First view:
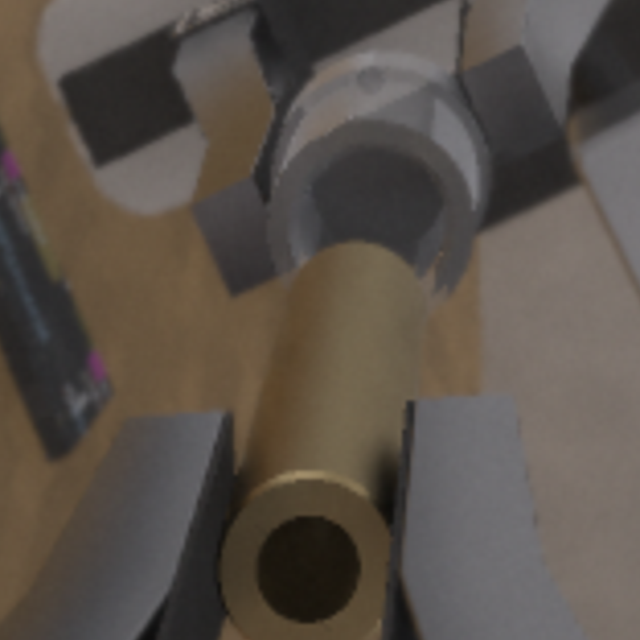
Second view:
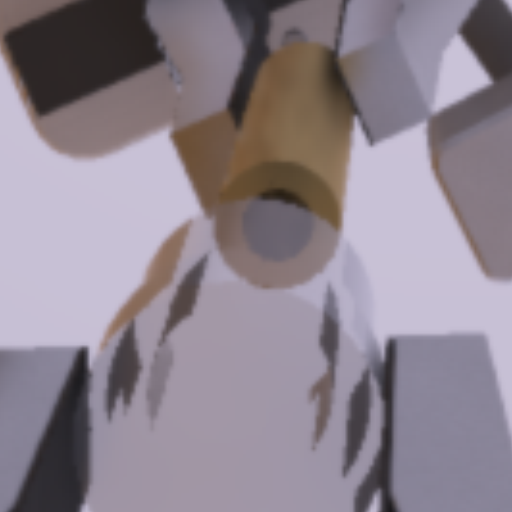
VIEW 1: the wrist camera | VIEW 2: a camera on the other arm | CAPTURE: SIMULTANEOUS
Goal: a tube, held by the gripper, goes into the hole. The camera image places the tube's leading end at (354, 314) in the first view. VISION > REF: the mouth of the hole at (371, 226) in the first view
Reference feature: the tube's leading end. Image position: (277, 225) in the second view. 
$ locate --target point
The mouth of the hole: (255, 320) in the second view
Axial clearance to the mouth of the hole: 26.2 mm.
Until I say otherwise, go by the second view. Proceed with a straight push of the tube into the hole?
Yes. It's lined up and straight, so guide it straight in.
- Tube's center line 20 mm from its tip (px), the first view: (339, 401)
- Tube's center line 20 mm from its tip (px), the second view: (290, 164)
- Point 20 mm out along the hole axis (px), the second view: (271, 243)
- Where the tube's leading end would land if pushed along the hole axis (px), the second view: (257, 324)
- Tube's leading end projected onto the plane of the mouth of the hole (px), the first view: (371, 223)
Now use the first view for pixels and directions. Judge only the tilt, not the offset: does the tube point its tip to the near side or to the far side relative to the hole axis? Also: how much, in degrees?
0°
